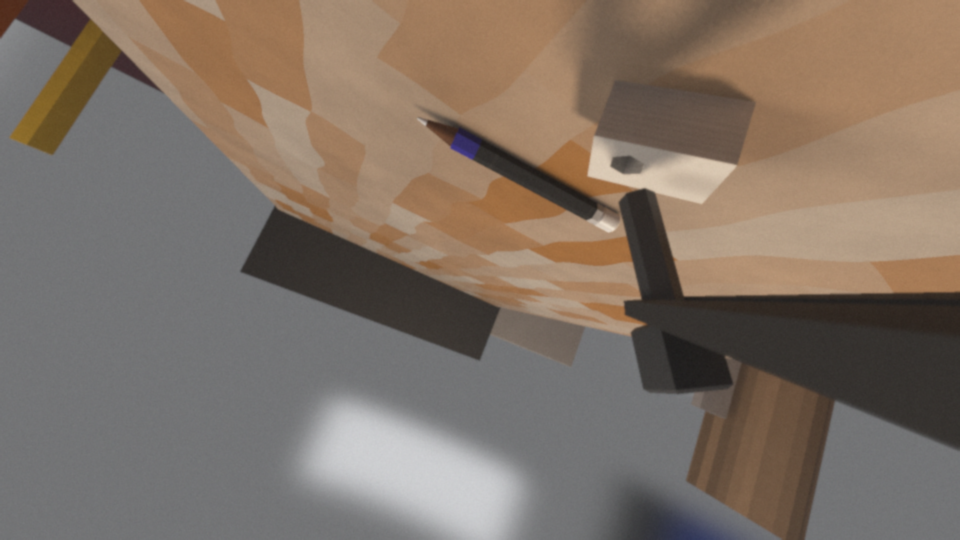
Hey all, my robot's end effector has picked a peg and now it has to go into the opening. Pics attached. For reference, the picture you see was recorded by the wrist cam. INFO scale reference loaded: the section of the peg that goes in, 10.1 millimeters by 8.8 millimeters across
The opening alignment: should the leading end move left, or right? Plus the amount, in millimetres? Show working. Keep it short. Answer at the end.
Leading end at (636, 196), opening at (626, 165)
Gap along the axis ≈ 8.3 mm
Pushed straight in, it lands at (644, 171)
Its miss has a component of 19.3 px right
Scale that way ≈ 3.56 px/mm
Offset = 19.3 / 3.56 = 5.4 mm
Answer: left, 5.4 mm

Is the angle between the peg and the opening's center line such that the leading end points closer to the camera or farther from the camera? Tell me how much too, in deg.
farther, 1 degree

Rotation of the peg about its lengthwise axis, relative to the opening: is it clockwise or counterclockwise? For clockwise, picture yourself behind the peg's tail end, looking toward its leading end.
clockwise
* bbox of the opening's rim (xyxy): [610, 155, 644, 174]
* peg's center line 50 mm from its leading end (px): (681, 373)
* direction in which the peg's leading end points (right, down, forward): [-0.09, -0.95, 0.31]
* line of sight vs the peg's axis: 65 degrees
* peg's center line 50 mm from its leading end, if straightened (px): (580, 358)
